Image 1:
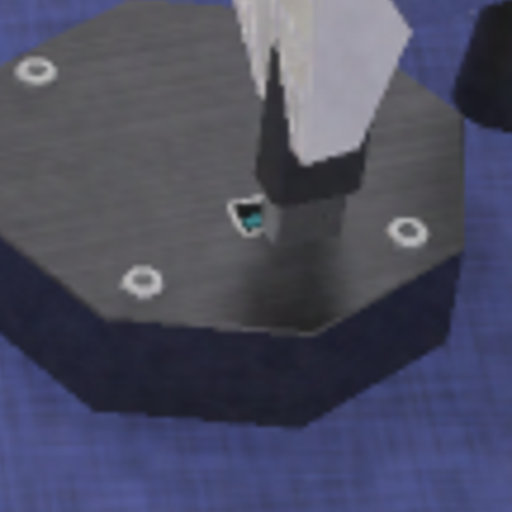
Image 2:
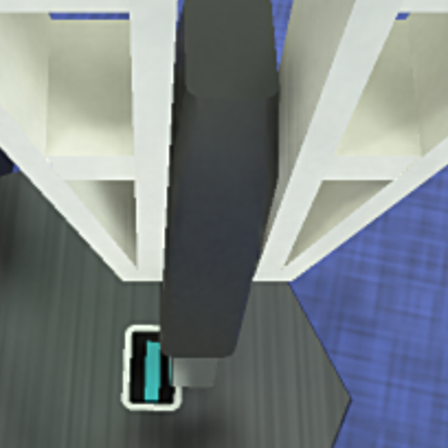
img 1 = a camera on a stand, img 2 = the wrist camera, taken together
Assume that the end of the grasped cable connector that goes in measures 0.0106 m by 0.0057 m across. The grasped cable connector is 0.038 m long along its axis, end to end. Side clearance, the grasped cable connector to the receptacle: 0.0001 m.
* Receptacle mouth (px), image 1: [273, 212]
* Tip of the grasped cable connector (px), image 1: [300, 230]
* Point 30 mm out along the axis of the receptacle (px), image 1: [294, 48]
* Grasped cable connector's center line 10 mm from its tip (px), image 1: [308, 177]
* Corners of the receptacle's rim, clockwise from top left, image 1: [231, 206], [301, 193], [316, 219], [245, 232]
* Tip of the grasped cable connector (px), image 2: [190, 351]
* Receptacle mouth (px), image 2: [152, 366]
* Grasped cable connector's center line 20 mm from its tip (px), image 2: [205, 236]
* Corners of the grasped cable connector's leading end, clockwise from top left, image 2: [168, 317], [211, 317], [213, 388], [169, 388]
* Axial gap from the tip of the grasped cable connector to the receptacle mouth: 0.02 cm
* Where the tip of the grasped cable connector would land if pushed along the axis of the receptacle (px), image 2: [190, 352]
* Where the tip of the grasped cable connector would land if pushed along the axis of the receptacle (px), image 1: [300, 231]

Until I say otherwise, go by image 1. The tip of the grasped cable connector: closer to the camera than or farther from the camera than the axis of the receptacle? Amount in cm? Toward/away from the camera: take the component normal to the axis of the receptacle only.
0.34 cm closer

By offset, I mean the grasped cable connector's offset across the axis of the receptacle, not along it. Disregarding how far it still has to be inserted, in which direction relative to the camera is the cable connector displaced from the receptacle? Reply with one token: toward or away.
toward

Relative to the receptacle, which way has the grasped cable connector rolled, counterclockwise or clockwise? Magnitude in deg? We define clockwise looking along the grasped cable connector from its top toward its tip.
2° counterclockwise

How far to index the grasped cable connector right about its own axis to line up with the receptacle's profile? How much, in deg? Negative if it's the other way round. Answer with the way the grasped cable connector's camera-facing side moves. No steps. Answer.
-2

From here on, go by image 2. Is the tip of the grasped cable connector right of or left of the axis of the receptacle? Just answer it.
Right

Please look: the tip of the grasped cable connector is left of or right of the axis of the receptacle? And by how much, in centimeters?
0.47 cm right
